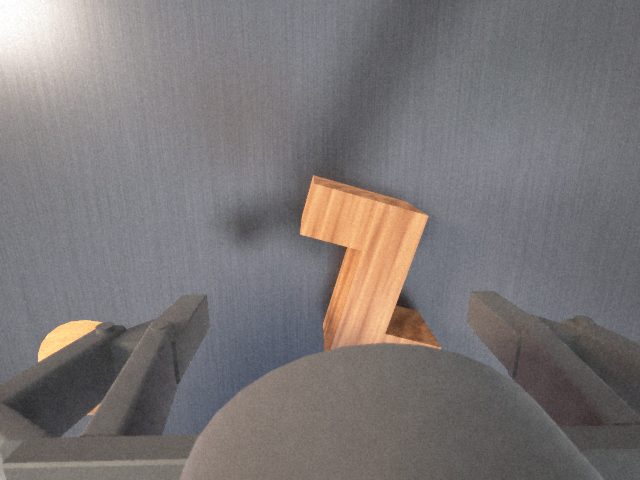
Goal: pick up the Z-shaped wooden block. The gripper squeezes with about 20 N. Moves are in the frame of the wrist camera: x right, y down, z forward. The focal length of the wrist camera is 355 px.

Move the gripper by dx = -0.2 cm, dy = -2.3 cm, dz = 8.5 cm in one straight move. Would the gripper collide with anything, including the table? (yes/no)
yes

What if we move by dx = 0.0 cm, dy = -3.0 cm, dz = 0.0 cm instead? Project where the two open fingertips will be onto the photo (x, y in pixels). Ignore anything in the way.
[208, 227] and [468, 225]

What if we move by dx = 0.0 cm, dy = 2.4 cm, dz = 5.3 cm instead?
[241, 338] and [425, 335]

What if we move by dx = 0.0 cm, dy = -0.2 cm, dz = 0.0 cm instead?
[208, 307] and [468, 303]

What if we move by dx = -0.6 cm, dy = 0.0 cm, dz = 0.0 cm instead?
[193, 311] and [453, 308]

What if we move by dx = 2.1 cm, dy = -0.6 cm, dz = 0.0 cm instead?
[267, 294] and [526, 291]

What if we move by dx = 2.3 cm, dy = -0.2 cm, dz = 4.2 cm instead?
[284, 288] and [480, 286]

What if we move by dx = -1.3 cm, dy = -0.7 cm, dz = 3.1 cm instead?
[201, 281] and [411, 279]
